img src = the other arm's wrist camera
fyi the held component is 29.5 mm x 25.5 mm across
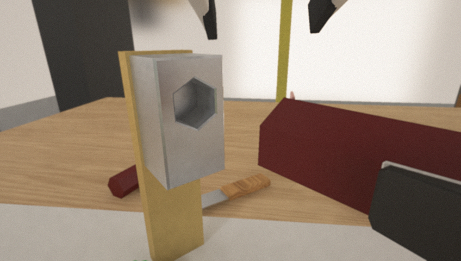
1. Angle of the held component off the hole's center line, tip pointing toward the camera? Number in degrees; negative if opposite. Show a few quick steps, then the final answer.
If it were straight, the held component would be seen about 52° from end-on
It's seen about 59° from end-on
Its rear end leans 59 - 52 = 7° away from the camera, so its tip points toward the camera
=> 7
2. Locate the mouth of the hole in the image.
[196, 104]
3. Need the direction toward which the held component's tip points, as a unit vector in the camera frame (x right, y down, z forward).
[-0.70, -0.26, 0.67]
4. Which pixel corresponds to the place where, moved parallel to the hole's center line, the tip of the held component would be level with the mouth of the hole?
[196, 104]
